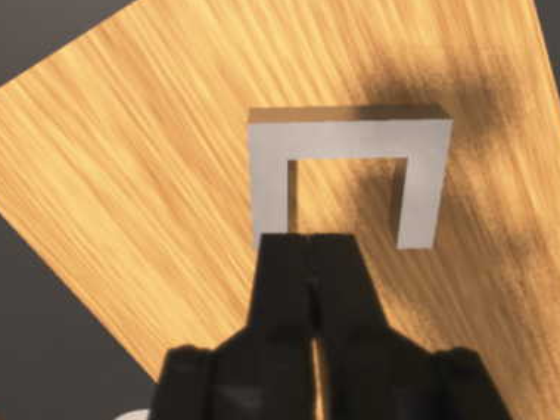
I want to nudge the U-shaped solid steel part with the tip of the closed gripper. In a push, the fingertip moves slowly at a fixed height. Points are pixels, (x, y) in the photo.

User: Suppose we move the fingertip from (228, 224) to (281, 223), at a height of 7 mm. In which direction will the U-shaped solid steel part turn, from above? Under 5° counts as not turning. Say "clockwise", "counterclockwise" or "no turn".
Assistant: counterclockwise
